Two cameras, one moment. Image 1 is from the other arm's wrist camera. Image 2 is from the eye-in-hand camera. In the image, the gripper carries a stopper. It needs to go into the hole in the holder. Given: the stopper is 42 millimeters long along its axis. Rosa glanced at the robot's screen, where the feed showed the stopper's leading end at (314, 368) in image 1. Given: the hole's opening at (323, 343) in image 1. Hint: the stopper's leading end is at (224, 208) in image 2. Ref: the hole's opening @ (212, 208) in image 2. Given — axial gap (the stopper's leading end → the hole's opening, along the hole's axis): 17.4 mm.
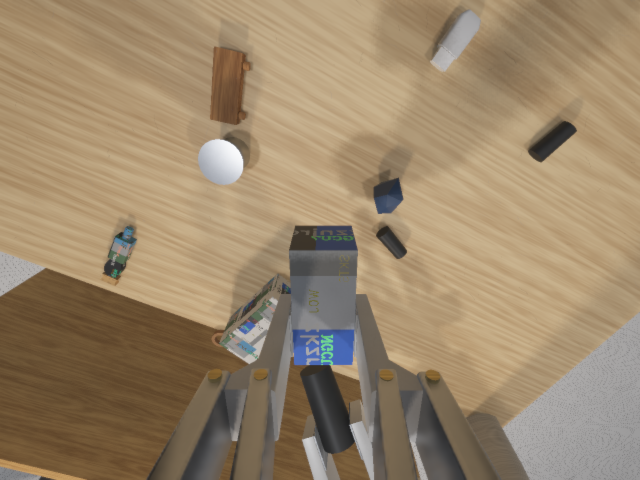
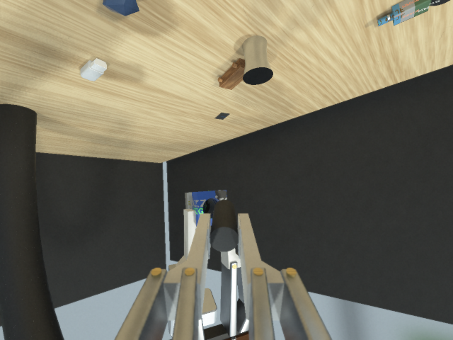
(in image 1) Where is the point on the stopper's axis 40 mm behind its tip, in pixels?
(338, 436)
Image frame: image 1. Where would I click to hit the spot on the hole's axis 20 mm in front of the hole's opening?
(323, 371)
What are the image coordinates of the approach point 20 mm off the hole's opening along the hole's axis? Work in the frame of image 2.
(219, 209)
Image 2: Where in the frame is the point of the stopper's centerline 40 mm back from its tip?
(224, 237)
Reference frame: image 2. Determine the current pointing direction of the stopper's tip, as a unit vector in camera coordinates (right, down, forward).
[-0.01, -0.32, 0.95]
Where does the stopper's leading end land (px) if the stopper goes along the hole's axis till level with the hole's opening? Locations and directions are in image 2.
(218, 207)
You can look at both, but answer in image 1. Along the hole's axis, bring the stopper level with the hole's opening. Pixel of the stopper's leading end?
(314, 343)
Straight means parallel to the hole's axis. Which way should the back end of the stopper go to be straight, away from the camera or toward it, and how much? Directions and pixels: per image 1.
Away from the camera, 26 degrees.
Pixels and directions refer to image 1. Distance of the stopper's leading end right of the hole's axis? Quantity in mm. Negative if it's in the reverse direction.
-5.2
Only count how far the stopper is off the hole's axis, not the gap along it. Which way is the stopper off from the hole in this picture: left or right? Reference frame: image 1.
left
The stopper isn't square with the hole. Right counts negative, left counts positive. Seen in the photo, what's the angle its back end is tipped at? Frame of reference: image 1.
-19°
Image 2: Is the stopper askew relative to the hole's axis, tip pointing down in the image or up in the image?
Up
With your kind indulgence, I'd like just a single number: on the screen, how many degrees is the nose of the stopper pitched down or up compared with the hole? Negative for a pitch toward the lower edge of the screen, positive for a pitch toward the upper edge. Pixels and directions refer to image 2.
+29°
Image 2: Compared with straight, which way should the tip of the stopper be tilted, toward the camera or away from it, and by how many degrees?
Toward the camera, 15°
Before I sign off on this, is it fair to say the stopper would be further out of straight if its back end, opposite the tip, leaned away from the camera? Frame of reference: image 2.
No
